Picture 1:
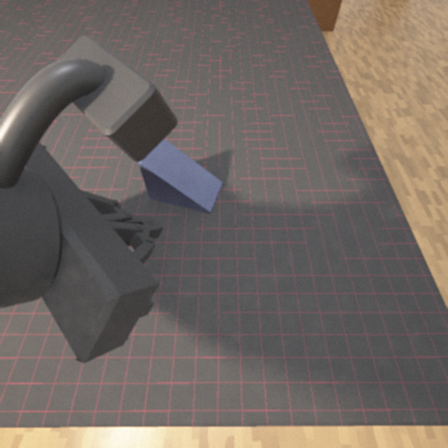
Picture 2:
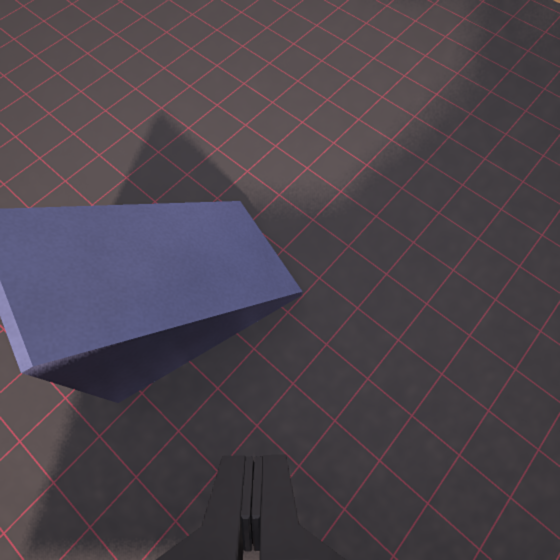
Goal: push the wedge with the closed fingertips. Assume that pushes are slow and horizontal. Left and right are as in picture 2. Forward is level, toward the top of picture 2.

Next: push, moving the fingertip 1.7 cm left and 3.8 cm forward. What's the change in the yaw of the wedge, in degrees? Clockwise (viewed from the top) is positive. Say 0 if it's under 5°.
-12

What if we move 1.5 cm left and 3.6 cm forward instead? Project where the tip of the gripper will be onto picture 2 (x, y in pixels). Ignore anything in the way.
(201, 316)

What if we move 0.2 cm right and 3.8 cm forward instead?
(268, 311)

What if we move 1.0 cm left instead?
(210, 472)
